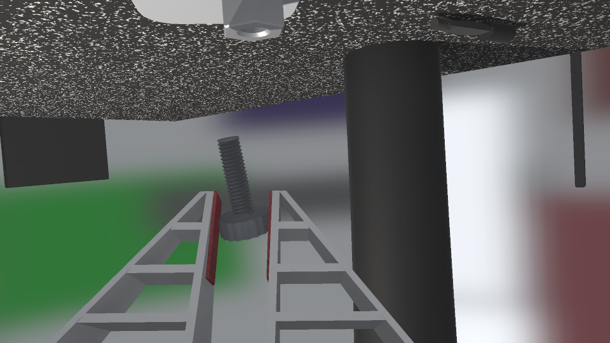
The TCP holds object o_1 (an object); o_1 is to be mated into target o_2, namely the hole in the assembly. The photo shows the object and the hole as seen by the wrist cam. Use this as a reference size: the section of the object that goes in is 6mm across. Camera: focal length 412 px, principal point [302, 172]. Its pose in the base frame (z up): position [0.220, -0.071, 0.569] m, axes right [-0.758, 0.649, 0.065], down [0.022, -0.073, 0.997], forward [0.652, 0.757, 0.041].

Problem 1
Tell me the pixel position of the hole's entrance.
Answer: [253, 32]
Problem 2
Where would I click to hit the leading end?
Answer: [227, 138]
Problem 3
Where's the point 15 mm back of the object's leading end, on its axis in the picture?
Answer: [239, 193]
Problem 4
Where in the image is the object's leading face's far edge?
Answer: [227, 137]
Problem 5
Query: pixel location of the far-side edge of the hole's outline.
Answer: [253, 36]
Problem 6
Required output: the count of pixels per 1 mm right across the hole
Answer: 4.1
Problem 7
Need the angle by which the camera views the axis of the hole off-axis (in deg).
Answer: 73
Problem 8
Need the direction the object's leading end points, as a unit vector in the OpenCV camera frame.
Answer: [-0.17, -0.96, -0.22]
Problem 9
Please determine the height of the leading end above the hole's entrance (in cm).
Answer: 2.53
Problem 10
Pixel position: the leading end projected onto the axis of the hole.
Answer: [260, 135]
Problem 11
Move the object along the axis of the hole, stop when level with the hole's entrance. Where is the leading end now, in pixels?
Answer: [220, 38]
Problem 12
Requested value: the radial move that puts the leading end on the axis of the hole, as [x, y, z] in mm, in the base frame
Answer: [-8.8, 3.2, 0.0]
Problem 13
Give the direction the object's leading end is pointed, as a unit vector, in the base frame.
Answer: [-0.03, -0.20, -0.98]
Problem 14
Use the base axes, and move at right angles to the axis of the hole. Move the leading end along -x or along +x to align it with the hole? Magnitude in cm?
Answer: 0.88 cm -x
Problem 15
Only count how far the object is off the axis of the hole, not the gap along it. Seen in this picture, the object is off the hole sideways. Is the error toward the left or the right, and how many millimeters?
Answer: Toward the left, 8.3 mm
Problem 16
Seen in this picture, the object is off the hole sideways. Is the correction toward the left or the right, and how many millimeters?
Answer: Toward the right, 8.3 mm
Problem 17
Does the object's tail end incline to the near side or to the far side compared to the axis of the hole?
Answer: Far side
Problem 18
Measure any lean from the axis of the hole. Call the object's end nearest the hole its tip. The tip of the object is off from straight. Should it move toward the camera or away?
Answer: away
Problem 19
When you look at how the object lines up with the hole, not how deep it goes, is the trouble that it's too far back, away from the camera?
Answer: Yes
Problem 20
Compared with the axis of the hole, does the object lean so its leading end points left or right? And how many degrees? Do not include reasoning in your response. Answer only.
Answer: 7 degrees left
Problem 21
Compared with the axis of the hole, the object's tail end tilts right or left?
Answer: Right
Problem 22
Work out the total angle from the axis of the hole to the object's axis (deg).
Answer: 12
